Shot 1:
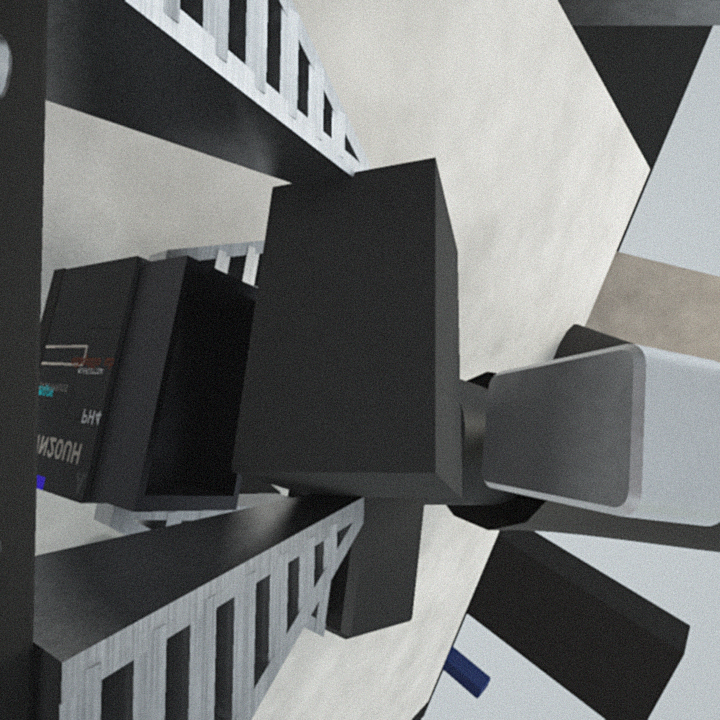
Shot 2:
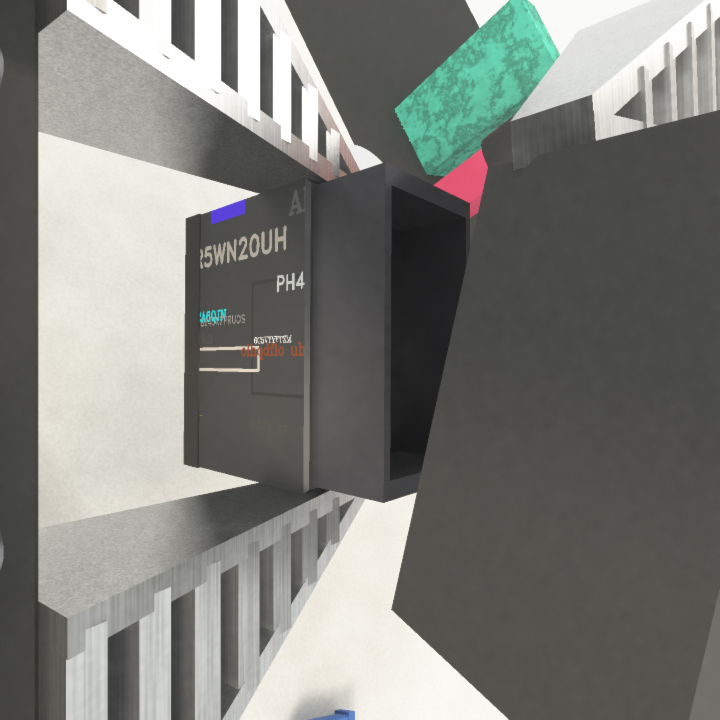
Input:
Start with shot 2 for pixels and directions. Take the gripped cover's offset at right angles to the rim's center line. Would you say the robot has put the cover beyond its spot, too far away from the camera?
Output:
No
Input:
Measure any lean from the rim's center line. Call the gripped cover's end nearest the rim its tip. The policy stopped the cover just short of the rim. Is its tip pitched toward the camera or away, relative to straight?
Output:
Its tip is pitched away from the camera.
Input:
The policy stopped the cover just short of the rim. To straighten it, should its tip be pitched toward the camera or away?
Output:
Its tip should be pitched toward the camera.
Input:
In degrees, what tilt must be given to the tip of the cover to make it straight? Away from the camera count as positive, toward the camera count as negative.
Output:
-16°
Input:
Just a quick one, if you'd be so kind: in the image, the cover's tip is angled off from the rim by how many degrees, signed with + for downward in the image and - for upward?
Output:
-8°
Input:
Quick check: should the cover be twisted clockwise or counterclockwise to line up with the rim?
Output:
counterclockwise
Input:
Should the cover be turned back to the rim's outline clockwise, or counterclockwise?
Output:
counterclockwise
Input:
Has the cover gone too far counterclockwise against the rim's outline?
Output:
No
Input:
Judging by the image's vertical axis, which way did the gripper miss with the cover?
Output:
Down
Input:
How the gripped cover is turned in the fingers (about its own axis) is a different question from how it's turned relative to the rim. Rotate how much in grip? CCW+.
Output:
+21°
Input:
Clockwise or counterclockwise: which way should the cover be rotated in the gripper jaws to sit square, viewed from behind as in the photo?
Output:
Counterclockwise
